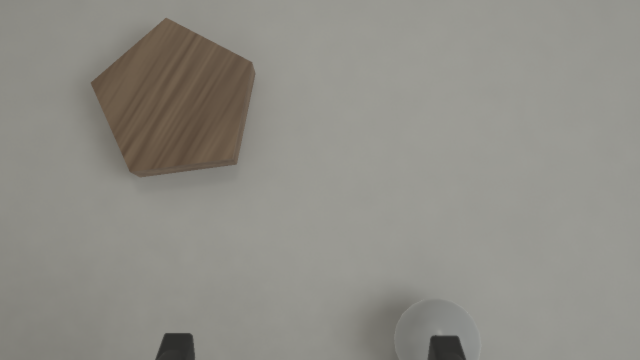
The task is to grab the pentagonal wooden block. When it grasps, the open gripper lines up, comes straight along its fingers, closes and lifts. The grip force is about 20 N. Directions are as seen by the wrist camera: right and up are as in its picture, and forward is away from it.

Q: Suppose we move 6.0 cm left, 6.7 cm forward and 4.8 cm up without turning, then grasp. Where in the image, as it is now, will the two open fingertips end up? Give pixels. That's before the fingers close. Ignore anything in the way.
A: [77, 168] and [237, 170]

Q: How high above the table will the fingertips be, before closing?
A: 0.8 cm

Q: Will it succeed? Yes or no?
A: No
